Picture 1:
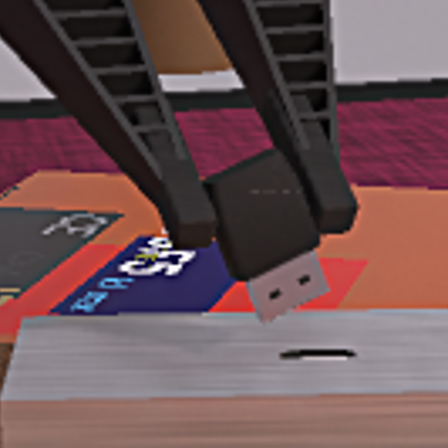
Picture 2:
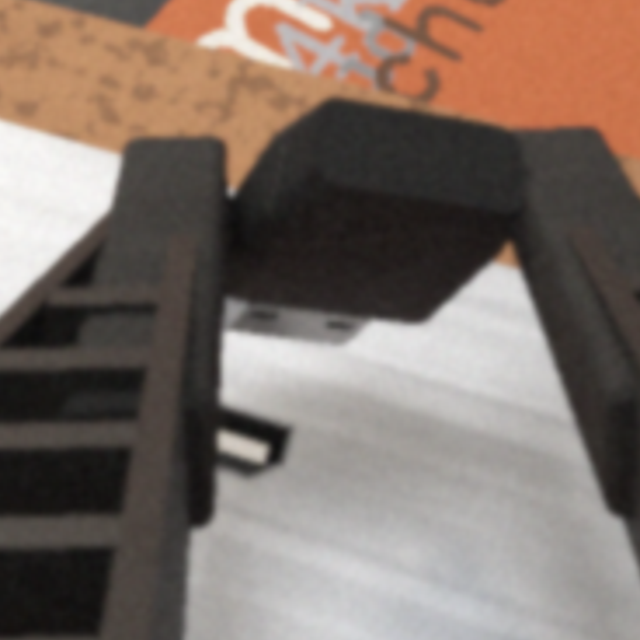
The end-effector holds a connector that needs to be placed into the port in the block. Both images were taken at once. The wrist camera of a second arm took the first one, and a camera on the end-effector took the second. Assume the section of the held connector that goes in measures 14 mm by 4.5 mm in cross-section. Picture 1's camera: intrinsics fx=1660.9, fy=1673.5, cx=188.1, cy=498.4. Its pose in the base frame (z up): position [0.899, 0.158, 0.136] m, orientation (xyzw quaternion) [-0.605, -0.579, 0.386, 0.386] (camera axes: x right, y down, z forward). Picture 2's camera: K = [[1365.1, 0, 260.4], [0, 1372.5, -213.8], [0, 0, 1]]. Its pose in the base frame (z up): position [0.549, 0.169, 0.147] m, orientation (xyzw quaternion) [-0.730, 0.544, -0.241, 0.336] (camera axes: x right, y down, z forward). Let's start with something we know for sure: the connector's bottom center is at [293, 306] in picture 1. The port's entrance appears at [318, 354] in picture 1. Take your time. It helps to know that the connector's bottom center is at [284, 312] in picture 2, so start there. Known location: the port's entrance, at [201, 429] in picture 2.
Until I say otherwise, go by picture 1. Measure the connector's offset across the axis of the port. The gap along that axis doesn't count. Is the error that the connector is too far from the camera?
No
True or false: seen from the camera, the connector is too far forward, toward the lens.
True
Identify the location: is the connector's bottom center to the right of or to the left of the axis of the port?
Left
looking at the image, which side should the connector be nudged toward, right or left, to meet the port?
right
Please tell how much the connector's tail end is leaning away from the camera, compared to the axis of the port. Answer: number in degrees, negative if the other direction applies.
-1
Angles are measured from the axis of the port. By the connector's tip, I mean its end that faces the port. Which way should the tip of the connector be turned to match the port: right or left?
Left
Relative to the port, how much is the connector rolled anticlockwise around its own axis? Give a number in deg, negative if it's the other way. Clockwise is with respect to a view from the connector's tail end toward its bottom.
19
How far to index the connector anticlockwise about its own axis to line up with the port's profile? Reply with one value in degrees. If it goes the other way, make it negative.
-19
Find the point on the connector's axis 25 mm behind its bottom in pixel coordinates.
[246, 181]
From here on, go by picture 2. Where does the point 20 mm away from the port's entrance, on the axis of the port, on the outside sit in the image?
[189, 307]
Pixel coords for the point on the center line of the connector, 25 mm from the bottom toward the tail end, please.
[405, 173]
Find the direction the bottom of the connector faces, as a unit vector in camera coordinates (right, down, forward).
[-0.31, 0.64, 0.70]
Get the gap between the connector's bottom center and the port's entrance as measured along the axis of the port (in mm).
12 mm
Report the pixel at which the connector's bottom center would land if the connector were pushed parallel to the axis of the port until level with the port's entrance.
[284, 380]
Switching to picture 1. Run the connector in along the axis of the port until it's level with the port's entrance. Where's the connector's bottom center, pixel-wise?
[292, 365]
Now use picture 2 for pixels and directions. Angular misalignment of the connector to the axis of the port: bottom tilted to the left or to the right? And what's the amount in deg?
Left, 19°
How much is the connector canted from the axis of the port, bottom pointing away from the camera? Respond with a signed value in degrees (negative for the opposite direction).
8
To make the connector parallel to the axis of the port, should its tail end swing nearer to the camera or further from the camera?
Further
